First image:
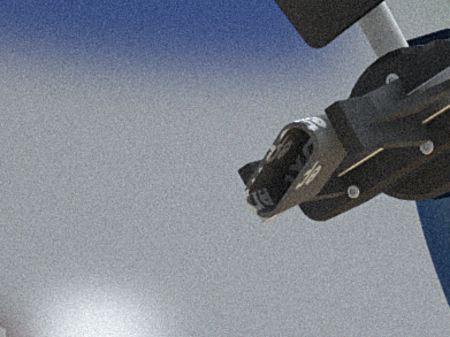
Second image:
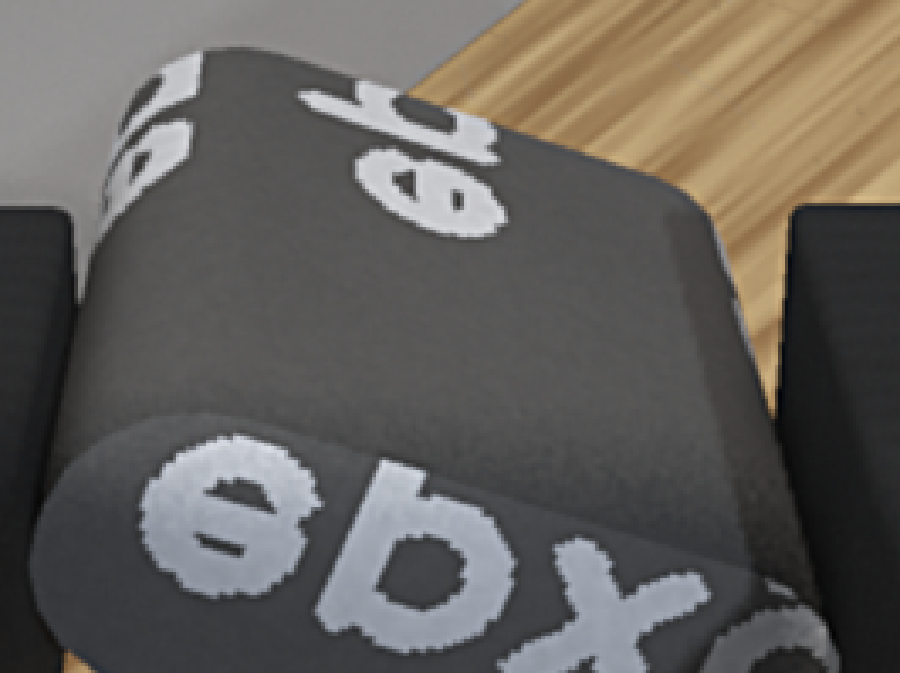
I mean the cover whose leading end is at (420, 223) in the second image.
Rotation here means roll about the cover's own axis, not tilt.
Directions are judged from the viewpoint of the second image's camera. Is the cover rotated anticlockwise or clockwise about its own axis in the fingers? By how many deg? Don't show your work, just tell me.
clockwise, 21°
